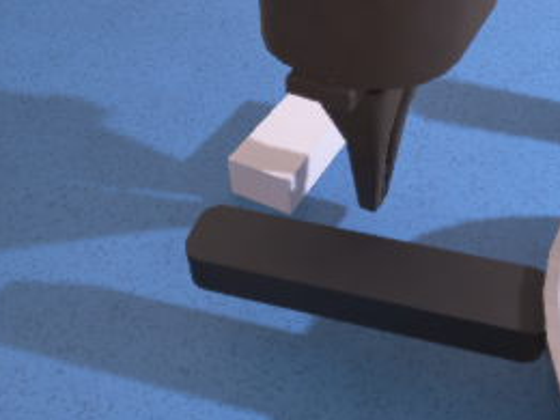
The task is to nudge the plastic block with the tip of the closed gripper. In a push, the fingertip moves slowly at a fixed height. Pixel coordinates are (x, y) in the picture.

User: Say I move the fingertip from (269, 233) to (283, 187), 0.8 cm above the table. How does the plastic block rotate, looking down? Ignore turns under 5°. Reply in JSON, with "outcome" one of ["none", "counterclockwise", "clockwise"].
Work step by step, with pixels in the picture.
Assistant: In the picture, it goes mostly up.
The center of mass is at (297, 141).
The push's line passes through the center of mass.
Pushing up, through the center of mass, slides it with almost no turn.
Answer: {"outcome": "none"}
